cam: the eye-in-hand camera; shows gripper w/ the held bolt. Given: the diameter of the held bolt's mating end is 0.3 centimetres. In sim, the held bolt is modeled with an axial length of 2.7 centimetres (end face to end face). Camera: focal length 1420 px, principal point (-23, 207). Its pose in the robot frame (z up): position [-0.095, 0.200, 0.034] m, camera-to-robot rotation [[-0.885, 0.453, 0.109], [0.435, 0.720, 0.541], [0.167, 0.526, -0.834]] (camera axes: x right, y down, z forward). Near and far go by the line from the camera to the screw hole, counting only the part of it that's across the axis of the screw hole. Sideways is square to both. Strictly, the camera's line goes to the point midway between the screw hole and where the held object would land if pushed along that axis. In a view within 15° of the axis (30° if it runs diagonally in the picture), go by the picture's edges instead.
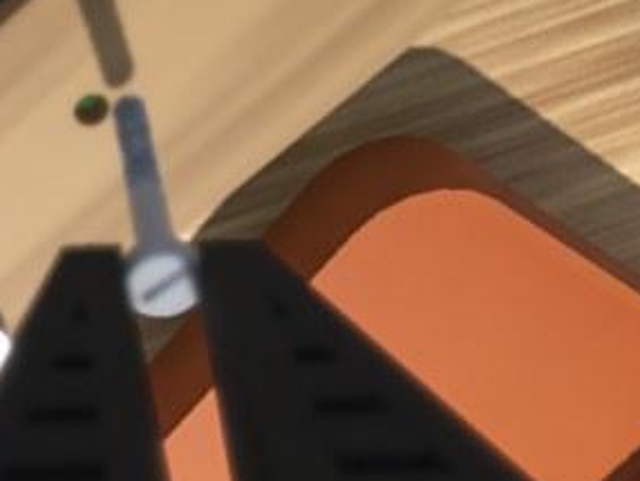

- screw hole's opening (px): (92, 110)
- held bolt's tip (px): (129, 108)
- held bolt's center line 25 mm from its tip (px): (161, 273)
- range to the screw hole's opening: 12.5 cm
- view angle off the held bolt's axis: 29°
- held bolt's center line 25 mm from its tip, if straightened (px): (218, 271)
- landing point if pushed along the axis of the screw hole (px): (123, 98)
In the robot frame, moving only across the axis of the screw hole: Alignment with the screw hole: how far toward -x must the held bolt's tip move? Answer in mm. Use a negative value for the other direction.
-2.9
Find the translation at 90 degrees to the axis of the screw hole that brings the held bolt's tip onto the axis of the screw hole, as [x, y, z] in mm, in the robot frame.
[2.9, -0.4, 0.0]
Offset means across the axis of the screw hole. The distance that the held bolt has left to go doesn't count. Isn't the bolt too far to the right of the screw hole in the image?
Yes
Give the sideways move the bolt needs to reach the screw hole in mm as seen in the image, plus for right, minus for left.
-2.9 mm
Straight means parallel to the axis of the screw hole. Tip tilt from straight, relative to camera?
4° away from the camera.
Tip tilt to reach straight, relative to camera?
4° toward the camera.
